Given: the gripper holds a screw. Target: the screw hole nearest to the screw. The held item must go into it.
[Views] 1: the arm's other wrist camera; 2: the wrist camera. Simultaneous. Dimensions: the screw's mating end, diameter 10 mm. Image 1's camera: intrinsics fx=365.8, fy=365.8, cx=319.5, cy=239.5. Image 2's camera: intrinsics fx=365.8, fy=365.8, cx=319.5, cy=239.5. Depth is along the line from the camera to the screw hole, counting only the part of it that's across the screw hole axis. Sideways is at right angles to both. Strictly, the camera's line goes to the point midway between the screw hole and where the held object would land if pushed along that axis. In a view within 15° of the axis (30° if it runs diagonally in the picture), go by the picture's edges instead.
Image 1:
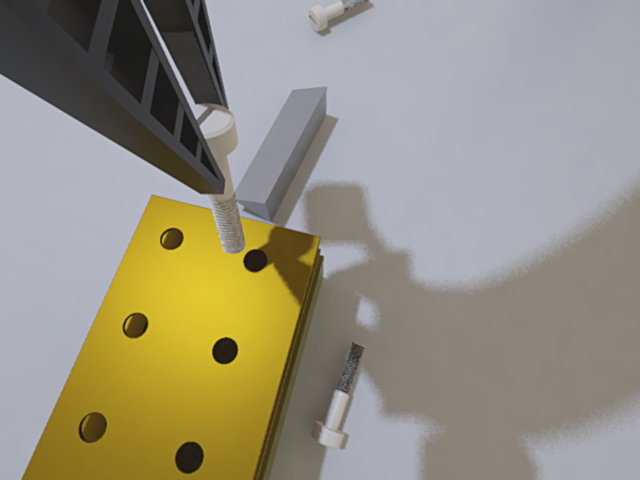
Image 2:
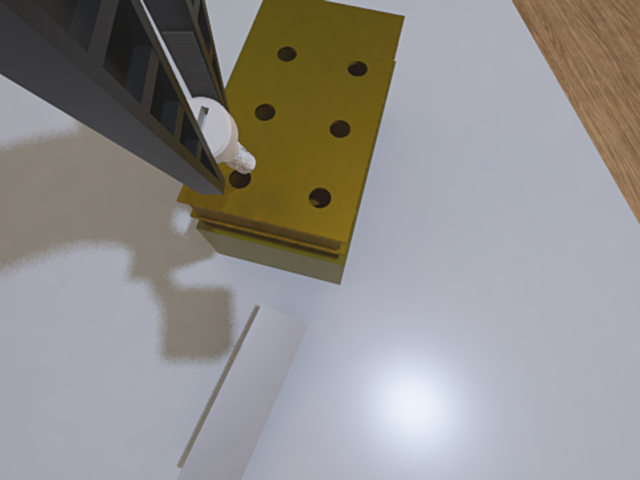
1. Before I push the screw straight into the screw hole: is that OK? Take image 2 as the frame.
No. Tilt the screw's top 9 deg right and 19 deg away from the camera, pivoting on its bottom. Move the screw 5.1 mm left and 3.7 mm away from the camera. Then push it straight in.
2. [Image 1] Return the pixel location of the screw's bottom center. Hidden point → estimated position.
[234, 245]
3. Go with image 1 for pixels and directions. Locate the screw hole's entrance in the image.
[255, 260]
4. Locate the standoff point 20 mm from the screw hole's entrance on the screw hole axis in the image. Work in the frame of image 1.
[247, 247]
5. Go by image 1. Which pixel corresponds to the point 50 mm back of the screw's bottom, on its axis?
[209, 148]
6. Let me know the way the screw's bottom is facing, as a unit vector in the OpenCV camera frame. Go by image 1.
[-0.02, 0.65, 0.76]
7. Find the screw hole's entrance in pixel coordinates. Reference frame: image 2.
[240, 178]
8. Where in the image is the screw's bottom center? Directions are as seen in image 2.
[245, 163]
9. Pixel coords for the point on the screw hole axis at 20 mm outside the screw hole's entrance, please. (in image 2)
[231, 157]
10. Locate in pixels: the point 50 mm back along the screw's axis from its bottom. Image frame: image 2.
[210, 136]
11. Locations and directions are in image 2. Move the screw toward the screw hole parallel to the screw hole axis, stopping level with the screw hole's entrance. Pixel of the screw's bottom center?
[251, 181]
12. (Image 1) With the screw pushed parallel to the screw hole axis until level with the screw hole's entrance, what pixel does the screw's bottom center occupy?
[242, 257]
